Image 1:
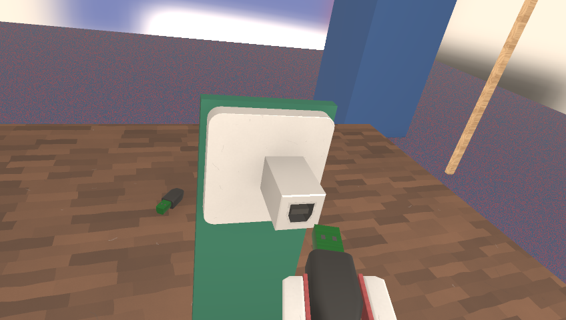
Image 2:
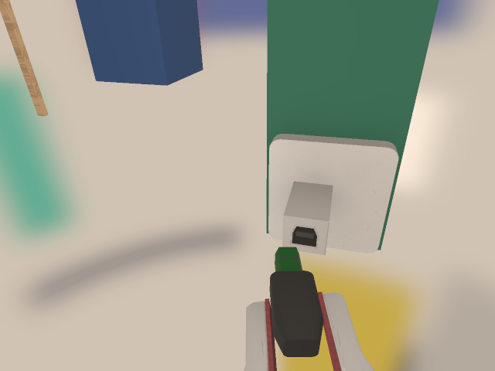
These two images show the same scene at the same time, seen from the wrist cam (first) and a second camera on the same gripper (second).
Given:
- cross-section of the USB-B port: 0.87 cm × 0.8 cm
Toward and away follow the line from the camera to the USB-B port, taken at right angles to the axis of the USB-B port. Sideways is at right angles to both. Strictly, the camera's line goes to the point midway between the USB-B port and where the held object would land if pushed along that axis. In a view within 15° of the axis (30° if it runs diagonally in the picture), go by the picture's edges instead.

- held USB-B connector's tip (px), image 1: (324, 233)
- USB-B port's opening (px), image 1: (300, 213)
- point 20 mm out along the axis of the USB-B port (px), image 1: (321, 256)
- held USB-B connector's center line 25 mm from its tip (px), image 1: (334, 300)
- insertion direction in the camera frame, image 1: [-0.26, -0.52, 0.81]
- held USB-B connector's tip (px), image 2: (286, 254)
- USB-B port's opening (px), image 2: (304, 236)
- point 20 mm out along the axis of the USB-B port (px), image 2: (296, 276)
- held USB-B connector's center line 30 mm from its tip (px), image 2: (299, 335)
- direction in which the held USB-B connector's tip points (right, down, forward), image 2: [0.00, -0.50, 0.87]
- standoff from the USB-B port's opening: 10.9 mm
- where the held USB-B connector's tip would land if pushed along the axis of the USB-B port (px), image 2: (291, 234)
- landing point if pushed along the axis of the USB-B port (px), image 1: (312, 212)

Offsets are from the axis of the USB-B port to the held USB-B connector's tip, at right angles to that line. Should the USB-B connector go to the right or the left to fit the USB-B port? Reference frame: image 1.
It should go to the left.

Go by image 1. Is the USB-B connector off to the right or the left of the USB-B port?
It's off to the right.

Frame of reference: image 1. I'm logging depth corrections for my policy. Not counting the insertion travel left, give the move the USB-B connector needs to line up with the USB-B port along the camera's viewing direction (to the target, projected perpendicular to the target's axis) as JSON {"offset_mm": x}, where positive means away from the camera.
{"offset_mm": -2.2}

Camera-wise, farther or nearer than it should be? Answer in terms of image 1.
Farther

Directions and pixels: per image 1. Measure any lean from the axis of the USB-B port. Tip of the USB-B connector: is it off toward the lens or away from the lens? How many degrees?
Away from the lens, 8°

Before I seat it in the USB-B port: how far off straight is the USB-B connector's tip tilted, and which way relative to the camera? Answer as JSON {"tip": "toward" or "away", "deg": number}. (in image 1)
{"tip": "away", "deg": 8}

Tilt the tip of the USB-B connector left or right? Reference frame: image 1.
Left

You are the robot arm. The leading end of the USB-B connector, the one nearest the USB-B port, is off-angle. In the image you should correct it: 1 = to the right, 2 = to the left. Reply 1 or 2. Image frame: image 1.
2

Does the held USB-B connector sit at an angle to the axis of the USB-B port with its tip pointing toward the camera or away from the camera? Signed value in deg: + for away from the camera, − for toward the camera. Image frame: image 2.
2
